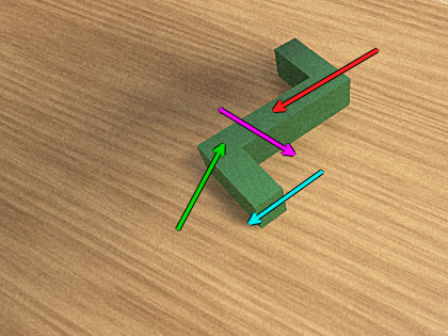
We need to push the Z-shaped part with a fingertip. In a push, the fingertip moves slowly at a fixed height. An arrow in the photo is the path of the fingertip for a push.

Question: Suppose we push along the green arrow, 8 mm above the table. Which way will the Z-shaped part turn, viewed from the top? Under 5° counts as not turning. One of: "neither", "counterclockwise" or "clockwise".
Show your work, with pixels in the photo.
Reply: The push goes from (178, 228) to (222, 145).
In the photo, it goes mostly up.
The center of mass is at (280, 123).
The push's line passes left of the center of mass.
Pushing up, left of the center of mass, turns it clockwise.
Answer: clockwise
